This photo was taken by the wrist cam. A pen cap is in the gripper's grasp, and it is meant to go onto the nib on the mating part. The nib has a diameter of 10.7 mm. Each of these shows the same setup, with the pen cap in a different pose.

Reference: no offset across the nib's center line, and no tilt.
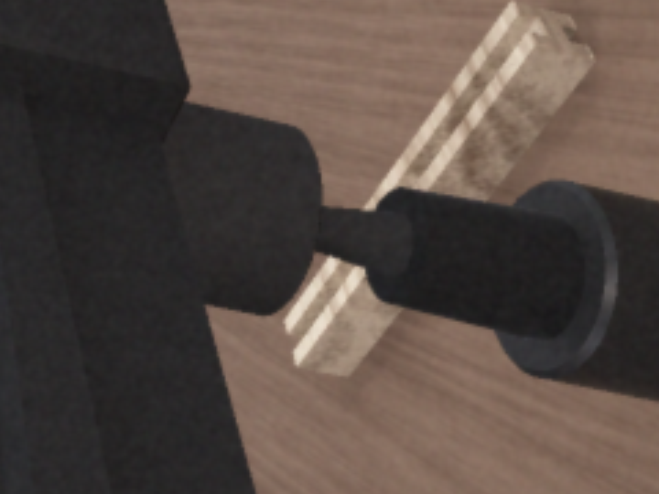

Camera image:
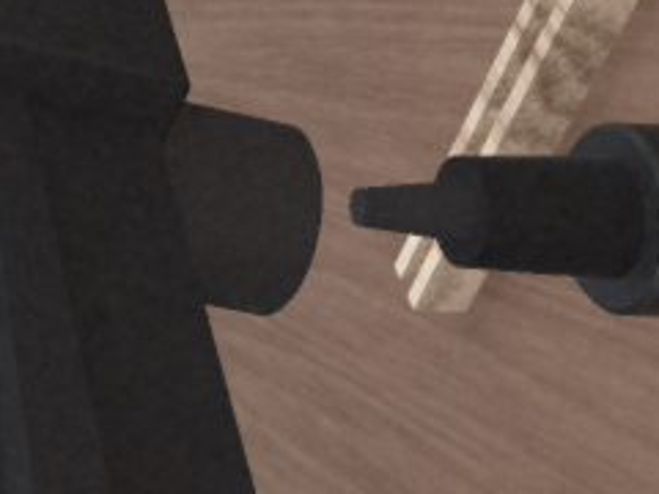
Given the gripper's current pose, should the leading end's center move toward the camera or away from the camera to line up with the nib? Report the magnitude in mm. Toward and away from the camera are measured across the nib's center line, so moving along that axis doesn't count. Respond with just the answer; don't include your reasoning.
away, 5.2 mm
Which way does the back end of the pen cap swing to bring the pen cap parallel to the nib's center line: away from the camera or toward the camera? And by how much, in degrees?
away, 5°
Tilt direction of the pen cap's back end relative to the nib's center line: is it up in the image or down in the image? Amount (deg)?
up, 9°
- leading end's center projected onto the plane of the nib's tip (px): (385,223)

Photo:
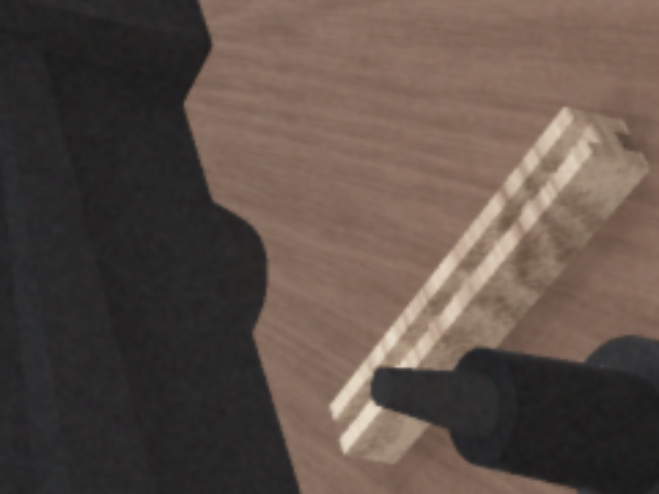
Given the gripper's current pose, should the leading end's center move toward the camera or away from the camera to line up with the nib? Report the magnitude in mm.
toward, 5.4 mm
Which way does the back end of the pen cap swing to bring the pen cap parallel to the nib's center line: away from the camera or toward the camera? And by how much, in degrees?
away, 16°
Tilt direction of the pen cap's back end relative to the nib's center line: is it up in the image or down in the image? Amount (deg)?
up, 14°
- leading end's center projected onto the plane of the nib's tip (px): (352,330)

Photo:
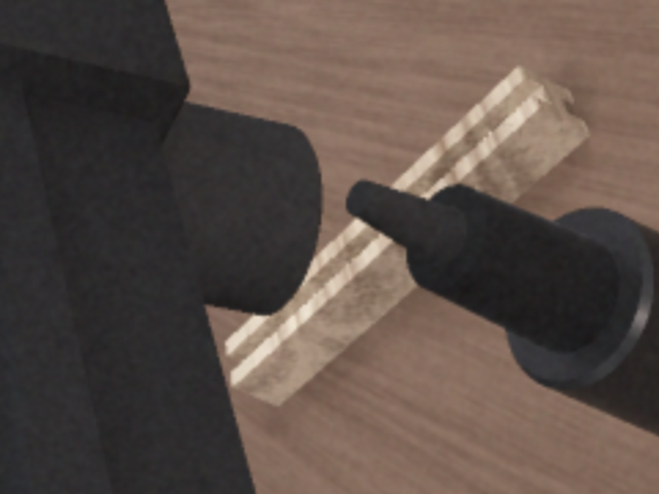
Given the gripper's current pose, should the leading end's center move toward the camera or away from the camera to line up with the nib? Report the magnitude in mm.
away, 2.7 mm
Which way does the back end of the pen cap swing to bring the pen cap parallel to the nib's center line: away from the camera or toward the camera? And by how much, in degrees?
toward, 4°
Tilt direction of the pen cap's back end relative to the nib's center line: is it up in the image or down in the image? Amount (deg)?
down, 11°
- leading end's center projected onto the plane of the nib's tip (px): (354,254)

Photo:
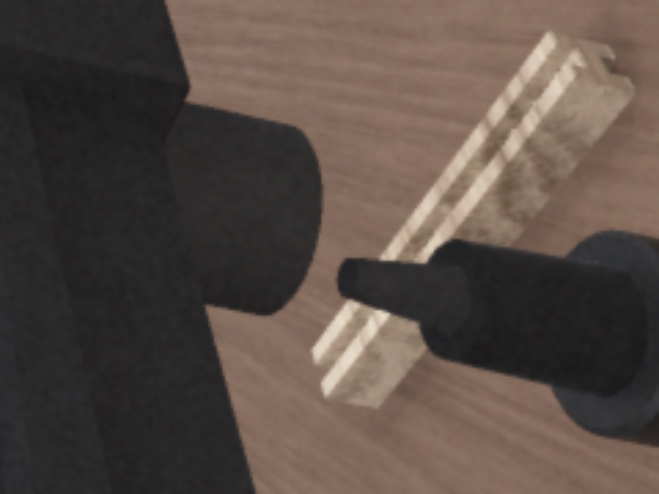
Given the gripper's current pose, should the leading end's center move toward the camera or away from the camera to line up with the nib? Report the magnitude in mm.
toward, 3.4 mm
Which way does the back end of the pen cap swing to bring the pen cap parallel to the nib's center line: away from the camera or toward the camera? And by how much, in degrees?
0°
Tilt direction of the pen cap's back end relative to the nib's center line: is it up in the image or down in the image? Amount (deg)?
0°
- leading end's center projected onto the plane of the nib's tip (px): (332,231)
